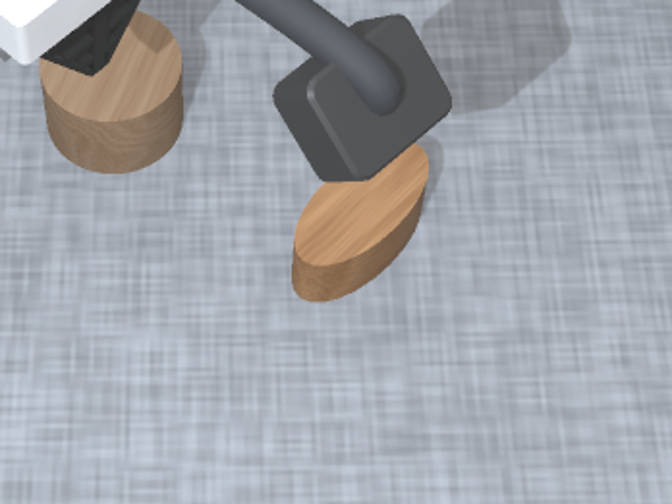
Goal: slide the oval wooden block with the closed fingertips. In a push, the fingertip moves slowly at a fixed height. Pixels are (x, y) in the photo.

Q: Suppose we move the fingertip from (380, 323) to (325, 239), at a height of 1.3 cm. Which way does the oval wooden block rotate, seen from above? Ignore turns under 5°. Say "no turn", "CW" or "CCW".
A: CW
